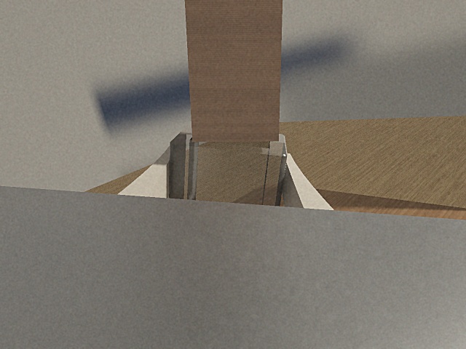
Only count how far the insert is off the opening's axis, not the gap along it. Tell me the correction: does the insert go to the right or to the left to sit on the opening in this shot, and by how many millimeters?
To the left, 1.2 millimeters
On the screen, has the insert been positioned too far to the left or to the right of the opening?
It has been positioned too far to the right.
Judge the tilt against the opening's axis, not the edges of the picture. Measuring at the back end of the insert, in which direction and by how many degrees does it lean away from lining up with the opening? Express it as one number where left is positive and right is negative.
+6°
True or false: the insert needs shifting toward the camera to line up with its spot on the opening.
False
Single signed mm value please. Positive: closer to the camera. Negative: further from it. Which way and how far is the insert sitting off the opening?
7.3
